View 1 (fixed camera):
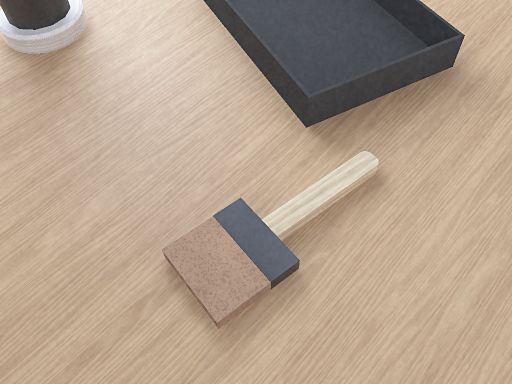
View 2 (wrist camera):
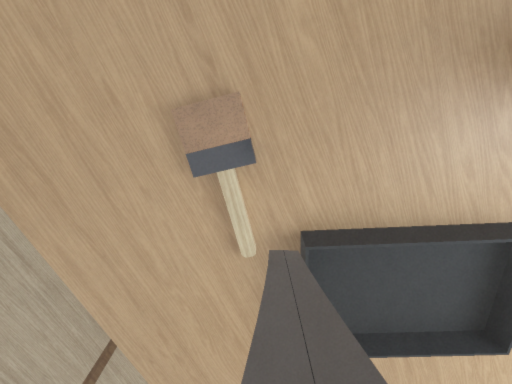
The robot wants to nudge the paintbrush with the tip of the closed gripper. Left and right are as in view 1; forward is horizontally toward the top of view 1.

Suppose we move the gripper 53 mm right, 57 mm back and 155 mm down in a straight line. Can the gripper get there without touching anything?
Yes.
